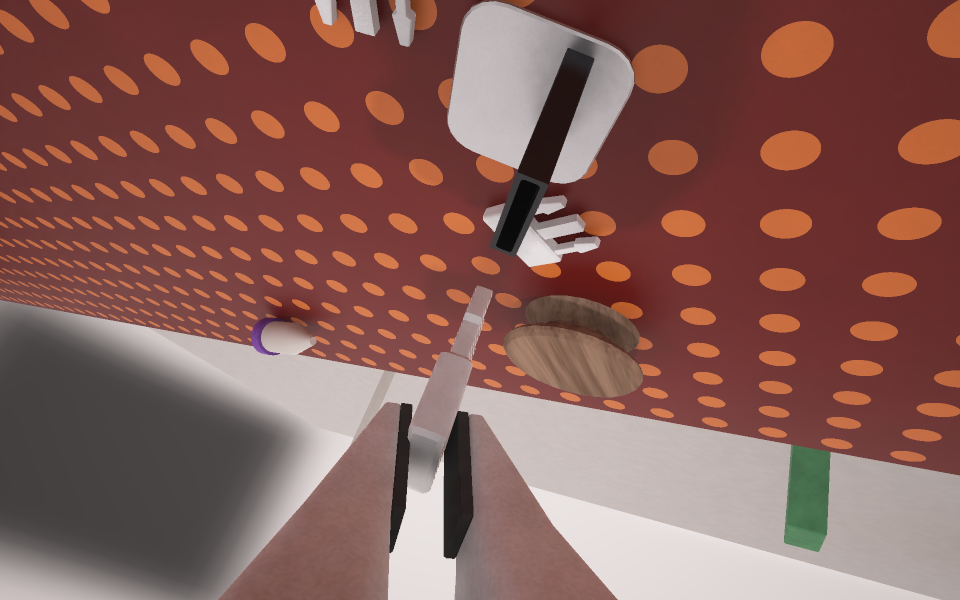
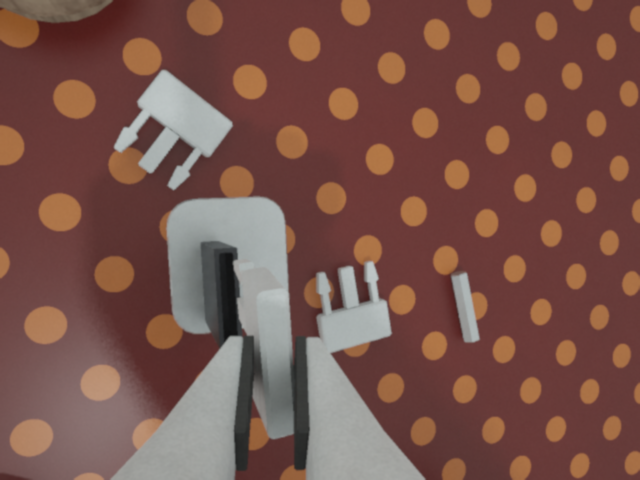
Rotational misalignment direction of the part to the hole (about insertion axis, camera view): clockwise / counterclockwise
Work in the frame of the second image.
counterclockwise
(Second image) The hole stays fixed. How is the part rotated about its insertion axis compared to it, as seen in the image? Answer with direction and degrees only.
counterclockwise 4 degrees
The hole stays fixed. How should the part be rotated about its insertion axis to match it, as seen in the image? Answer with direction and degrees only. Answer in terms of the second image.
clockwise 4 degrees
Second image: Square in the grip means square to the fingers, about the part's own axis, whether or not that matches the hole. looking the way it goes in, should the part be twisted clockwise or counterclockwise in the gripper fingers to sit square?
clockwise
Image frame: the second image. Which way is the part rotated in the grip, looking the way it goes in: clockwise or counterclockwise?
counterclockwise
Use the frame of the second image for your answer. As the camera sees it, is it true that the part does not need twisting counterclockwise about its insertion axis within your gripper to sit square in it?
Yes
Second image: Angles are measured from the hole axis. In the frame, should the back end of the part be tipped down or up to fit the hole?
up
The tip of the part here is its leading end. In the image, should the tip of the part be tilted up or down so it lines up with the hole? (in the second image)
down
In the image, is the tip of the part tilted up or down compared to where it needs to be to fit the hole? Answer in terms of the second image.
up
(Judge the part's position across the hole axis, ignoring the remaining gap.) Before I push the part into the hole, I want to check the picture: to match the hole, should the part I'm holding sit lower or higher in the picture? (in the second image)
lower
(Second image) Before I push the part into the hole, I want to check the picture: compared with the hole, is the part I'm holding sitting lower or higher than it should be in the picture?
higher
